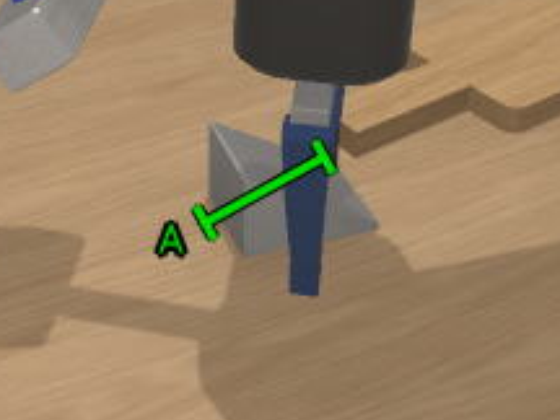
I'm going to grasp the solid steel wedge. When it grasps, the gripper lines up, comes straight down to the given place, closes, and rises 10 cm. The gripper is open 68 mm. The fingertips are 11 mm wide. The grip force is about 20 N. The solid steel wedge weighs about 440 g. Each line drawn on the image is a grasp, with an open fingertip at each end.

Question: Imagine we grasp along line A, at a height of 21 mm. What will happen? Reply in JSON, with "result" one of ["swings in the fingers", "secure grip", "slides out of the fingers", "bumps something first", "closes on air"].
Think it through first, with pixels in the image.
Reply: Open fingertips: (205, 222) and (323, 157)
Way in: clear.
The fingers overlap it by 17 mm from their tips.
They meet a corner or a slope.
That's too steep for friction to hold.
Answer: {"result": "slides out of the fingers"}
